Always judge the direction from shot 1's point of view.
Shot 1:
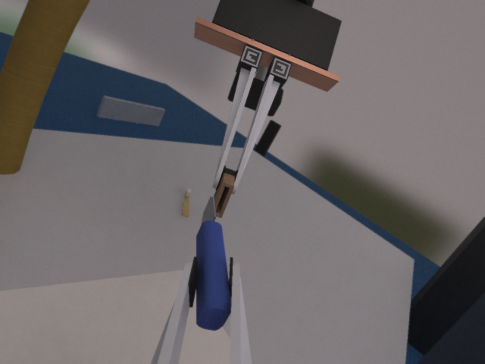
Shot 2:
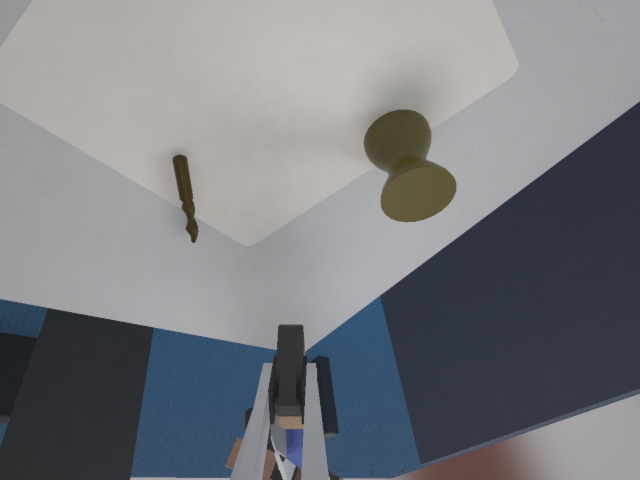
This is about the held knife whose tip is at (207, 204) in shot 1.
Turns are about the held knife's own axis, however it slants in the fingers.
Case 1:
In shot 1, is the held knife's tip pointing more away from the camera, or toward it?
Away
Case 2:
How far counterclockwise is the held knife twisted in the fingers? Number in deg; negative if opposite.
-22
